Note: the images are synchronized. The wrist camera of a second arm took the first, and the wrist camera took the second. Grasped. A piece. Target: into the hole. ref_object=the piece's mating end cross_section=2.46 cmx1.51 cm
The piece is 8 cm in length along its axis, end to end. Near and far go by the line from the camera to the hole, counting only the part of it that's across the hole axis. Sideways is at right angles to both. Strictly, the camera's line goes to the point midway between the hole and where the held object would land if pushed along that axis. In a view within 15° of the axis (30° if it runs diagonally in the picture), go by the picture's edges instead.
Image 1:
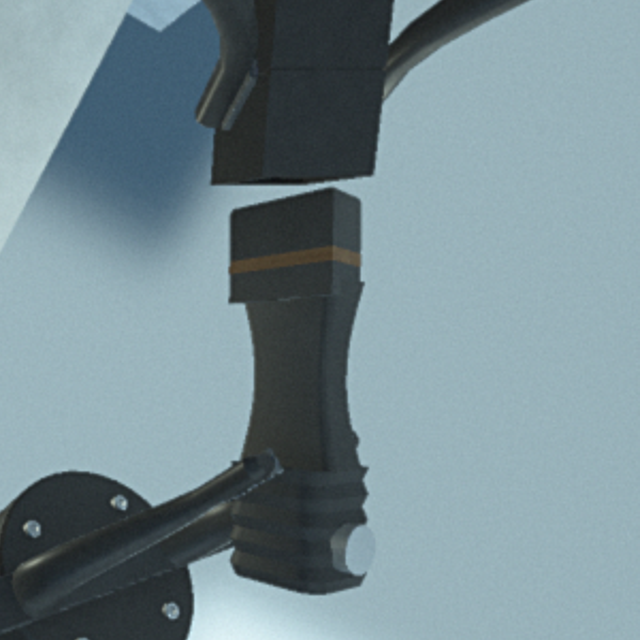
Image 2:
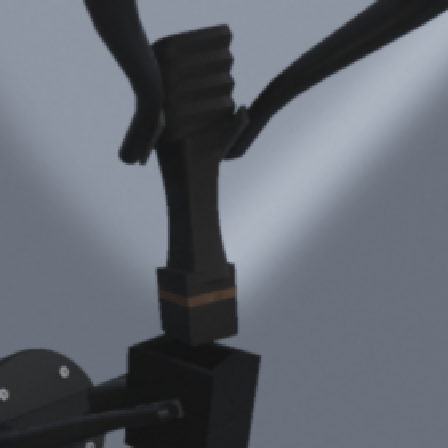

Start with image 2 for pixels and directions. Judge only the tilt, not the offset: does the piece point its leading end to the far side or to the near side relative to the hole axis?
near side
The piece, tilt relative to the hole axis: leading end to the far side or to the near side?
near side
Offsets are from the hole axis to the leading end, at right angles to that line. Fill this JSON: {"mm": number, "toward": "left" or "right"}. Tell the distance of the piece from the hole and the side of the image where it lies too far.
{"mm": 2.0, "toward": "right"}
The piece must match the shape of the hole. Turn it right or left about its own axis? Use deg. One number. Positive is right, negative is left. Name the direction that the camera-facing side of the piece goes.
+30.5
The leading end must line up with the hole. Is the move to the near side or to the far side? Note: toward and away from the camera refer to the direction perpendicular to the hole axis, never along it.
near side
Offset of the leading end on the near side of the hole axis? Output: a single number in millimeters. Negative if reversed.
-3.3
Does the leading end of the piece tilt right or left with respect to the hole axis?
right
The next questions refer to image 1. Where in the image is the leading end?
(301, 202)
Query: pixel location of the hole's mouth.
(284, 181)
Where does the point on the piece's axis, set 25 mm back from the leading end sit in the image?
(299, 320)
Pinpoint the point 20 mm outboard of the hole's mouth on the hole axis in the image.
(275, 277)
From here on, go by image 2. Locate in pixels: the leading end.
(200, 334)
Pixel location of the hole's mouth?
(191, 351)
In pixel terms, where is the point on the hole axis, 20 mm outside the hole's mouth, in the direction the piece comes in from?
(197, 286)
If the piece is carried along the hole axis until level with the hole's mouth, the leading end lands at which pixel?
(199, 347)
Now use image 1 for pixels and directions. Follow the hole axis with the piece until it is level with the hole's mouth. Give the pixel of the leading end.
(303, 181)
